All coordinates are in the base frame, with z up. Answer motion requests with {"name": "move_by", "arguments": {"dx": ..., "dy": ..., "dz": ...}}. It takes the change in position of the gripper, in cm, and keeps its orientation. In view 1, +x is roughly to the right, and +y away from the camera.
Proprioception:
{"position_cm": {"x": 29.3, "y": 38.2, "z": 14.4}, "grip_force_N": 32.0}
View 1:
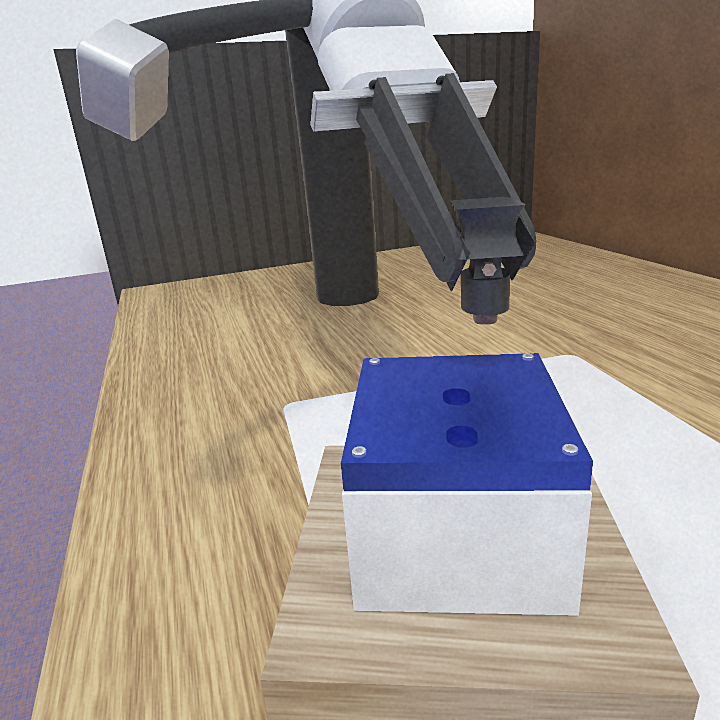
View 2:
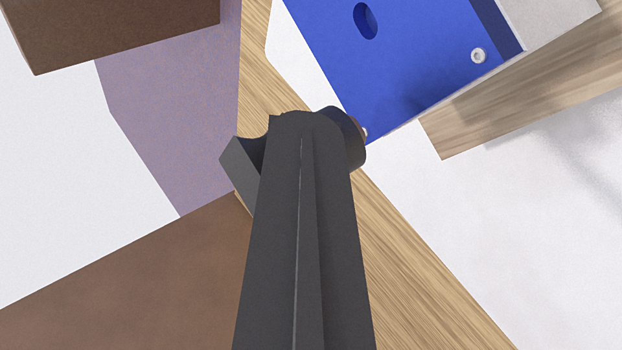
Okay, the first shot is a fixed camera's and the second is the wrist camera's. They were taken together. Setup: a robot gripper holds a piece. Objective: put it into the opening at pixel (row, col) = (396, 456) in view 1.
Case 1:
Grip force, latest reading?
32.0 N

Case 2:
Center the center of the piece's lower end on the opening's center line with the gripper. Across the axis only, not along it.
{"name": "move_by", "arguments": {"dx": -1.4, "dy": -3.3, "dz": 0.0}}

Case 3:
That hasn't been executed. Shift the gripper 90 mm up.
{"name": "move_by", "arguments": {"dx": 0.0, "dy": 0.0, "dz": 9.0}}
